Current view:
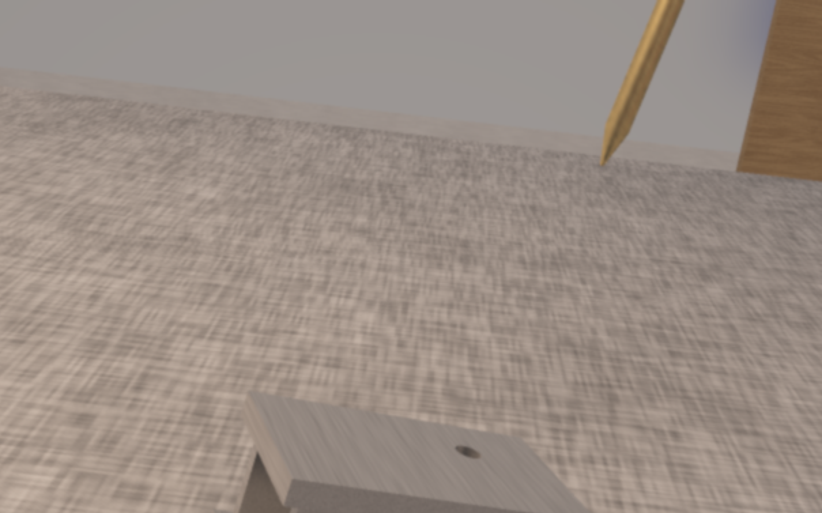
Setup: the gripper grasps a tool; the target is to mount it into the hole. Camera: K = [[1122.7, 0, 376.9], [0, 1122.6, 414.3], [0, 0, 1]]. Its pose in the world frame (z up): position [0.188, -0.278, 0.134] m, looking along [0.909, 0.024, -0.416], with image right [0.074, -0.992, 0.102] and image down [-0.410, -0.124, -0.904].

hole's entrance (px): (468, 452)
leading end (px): (601, 165)
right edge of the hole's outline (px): (481, 457)
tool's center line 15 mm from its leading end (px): (637, 80)
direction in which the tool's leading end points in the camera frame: [-0.36, 0.91, 0.22]
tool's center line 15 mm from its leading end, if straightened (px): (635, 78)
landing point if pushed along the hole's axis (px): (485, 469)
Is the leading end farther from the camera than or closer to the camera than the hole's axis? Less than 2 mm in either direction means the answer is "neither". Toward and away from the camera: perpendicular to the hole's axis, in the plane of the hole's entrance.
closer
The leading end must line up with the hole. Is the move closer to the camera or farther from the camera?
farther
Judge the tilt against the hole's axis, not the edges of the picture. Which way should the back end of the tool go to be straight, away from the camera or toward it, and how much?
Toward the camera, 8 degrees.
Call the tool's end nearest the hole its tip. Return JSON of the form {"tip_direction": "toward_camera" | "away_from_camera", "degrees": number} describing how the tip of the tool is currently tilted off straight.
{"tip_direction": "toward_camera", "degrees": 8}
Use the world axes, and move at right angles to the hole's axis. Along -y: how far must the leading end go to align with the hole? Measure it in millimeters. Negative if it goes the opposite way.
-3.2
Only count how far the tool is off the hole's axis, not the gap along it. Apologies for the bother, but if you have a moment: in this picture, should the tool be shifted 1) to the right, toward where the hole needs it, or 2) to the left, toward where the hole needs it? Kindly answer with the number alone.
2
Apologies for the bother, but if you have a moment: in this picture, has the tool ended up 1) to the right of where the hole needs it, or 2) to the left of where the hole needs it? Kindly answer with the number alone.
1
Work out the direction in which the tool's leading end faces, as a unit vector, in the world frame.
[-0.20, 0.25, -0.95]
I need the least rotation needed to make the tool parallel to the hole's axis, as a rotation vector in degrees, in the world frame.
[-3, -7, -1]
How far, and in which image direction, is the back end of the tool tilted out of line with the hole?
2° to the right
